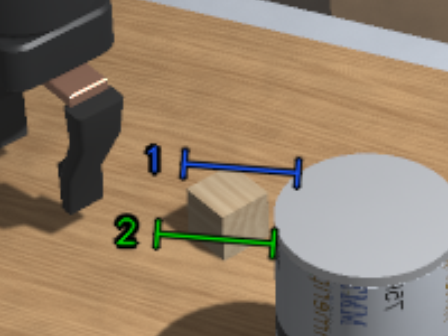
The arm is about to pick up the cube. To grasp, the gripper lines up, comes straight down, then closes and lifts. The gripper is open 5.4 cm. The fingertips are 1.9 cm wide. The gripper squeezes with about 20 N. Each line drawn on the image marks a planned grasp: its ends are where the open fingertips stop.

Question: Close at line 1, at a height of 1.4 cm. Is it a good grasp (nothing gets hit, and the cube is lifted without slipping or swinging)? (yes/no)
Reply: no
